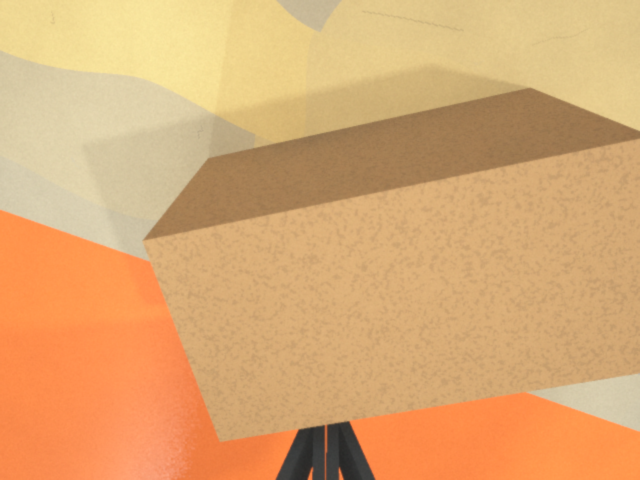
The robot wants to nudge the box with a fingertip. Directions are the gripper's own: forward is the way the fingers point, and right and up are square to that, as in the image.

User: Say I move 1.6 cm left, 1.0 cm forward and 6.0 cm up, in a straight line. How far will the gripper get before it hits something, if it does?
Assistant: About 0.6 cm

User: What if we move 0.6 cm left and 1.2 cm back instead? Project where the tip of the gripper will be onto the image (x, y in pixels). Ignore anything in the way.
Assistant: (299, 477)
